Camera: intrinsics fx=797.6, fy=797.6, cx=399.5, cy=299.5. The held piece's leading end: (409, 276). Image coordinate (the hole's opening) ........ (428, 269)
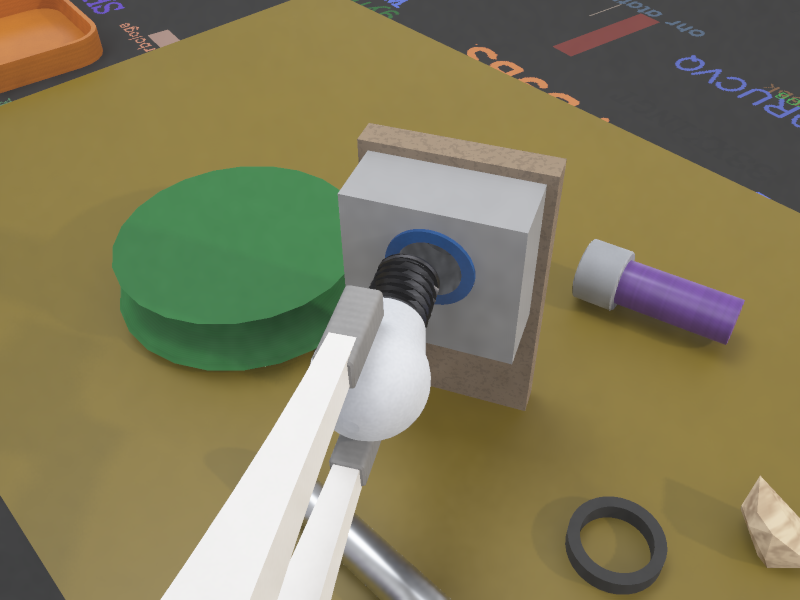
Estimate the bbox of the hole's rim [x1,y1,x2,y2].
[397, 242, 461, 295]

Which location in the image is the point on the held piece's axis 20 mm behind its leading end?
(387, 332)

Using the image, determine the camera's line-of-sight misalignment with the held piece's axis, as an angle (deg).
45

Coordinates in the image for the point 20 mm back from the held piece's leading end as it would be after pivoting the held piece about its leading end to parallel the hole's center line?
(381, 330)

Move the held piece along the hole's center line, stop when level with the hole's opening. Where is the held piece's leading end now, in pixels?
(414, 266)

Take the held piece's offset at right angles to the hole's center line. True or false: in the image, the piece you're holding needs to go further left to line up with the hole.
False

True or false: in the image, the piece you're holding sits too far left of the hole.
True

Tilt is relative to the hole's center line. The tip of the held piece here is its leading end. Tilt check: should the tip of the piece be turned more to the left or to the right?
right

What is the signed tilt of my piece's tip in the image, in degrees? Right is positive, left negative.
-5°

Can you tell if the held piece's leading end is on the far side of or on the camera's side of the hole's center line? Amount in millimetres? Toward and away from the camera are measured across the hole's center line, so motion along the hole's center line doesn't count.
1 mm to the far side

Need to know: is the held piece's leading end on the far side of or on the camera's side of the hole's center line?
Far side

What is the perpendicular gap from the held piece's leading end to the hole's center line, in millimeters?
4
